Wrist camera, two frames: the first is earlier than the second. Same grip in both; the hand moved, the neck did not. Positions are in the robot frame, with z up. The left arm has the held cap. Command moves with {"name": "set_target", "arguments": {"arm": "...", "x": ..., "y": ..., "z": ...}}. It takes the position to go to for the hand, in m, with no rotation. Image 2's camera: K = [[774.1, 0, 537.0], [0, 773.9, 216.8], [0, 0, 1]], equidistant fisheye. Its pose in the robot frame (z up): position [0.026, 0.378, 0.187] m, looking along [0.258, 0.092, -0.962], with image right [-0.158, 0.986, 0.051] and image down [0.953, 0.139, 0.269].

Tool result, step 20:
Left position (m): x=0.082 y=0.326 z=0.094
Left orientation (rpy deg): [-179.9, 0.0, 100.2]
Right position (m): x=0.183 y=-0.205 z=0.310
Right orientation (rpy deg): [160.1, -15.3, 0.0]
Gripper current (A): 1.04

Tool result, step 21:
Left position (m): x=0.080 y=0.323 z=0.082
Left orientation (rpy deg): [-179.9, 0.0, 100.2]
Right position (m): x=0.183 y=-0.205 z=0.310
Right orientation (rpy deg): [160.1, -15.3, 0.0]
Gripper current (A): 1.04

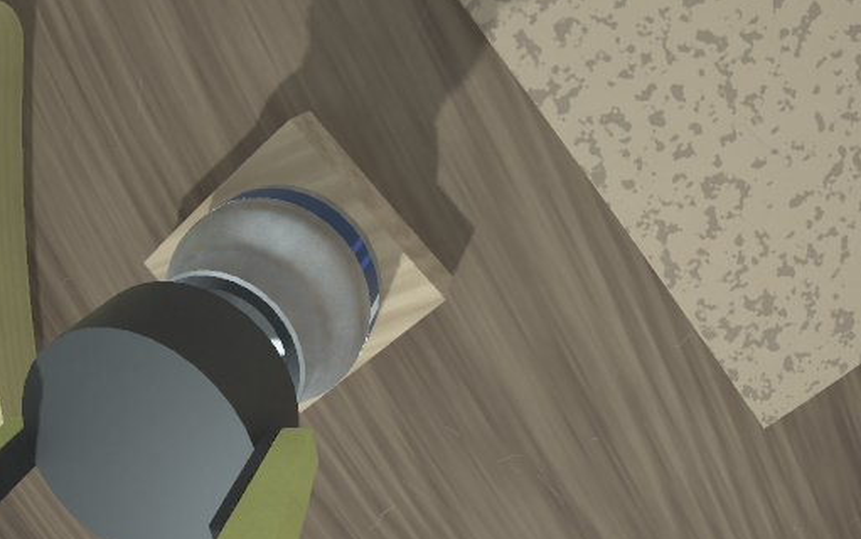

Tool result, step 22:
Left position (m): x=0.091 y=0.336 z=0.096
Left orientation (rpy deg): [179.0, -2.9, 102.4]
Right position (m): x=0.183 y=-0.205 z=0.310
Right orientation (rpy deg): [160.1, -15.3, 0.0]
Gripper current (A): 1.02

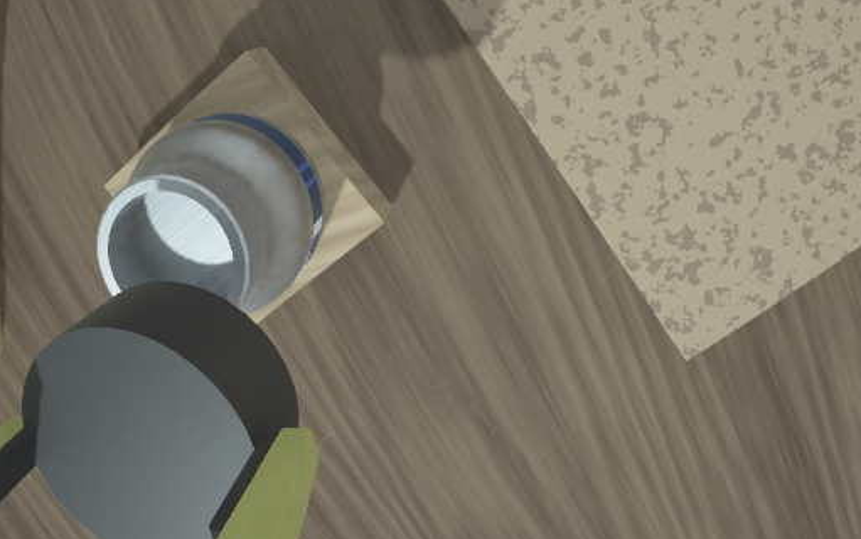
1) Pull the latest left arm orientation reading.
[179.0, -2.9, 102.4]

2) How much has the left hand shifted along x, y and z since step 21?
x=0.011 y=0.013 z=0.014

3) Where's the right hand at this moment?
x=0.183 y=-0.205 z=0.310
